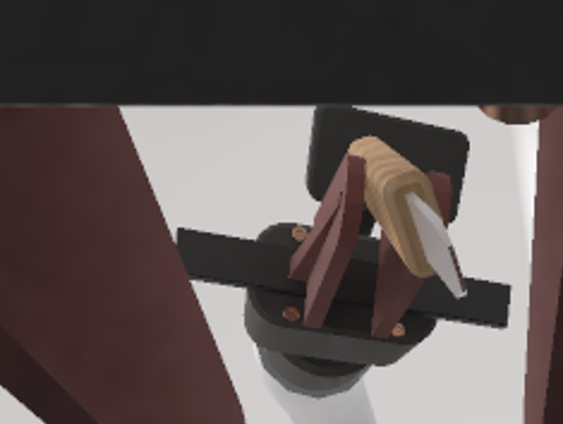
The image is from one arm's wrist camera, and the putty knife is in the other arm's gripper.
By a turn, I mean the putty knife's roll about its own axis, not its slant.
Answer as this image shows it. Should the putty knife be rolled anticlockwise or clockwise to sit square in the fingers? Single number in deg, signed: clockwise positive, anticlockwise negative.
30
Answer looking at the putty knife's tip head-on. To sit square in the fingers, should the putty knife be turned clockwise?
Yes
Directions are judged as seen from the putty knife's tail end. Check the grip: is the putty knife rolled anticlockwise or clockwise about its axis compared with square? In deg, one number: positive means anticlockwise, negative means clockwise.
-30
